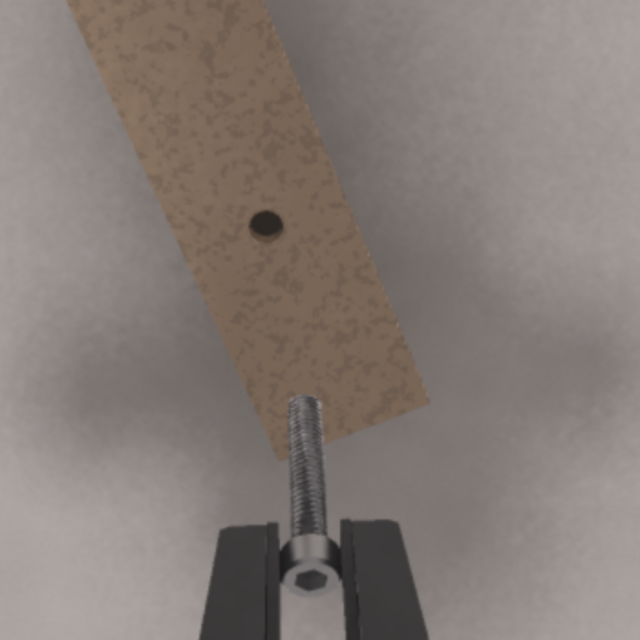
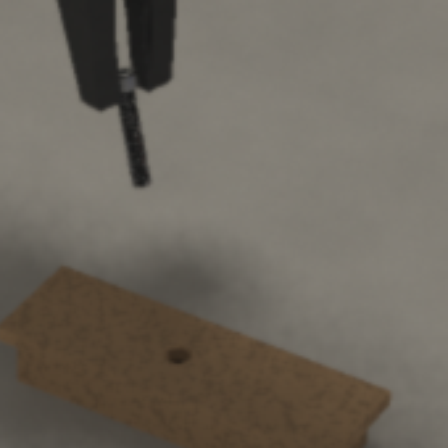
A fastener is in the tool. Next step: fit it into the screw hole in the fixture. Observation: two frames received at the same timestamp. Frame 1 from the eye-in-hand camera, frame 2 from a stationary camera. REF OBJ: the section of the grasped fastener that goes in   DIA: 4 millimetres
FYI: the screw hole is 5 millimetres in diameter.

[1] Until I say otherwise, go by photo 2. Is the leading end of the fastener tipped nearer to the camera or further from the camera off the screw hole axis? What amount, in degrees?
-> 14 deg nearer

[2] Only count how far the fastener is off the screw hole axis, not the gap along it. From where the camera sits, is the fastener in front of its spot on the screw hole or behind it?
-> behind

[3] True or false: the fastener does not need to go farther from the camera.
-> True

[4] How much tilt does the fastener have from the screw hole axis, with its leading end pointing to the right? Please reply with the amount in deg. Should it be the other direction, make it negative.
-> 11

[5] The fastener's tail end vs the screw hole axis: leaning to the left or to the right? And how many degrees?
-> 11 deg left

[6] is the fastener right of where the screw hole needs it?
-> no

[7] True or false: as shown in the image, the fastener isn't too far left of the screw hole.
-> False
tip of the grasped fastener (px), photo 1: [304, 405]
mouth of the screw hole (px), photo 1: [266, 228]
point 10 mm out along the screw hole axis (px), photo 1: [266, 254]
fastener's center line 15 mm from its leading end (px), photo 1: [308, 513]
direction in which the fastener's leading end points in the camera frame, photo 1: [-0.04, -0.53, 0.85]
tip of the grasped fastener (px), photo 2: [142, 184]
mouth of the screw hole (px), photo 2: [177, 353]
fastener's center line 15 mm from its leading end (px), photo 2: [128, 111]
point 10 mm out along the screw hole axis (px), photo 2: [178, 314]
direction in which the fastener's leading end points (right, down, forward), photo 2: [0.18, 0.86, 0.48]
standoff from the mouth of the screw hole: 39 mm
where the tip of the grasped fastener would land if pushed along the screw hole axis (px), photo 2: [139, 344]
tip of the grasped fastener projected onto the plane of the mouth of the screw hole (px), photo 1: [296, 272]
